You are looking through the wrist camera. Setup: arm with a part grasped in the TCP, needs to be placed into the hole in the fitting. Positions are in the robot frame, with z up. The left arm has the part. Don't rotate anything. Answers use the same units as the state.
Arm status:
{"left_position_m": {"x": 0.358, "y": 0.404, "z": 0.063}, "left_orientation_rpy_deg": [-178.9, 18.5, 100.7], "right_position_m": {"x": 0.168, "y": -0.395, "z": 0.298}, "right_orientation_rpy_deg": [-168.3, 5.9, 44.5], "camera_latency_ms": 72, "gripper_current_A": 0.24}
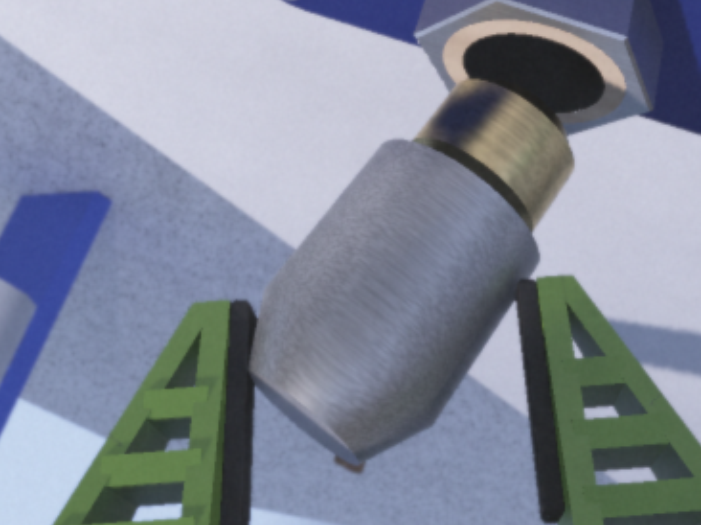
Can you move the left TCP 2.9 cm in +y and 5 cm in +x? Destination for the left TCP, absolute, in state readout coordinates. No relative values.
{"x": 0.408, "y": 0.433, "z": 0.063}

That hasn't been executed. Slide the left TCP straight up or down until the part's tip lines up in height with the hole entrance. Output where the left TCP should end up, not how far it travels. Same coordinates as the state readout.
{"x": 0.358, "y": 0.404, "z": 0.058}
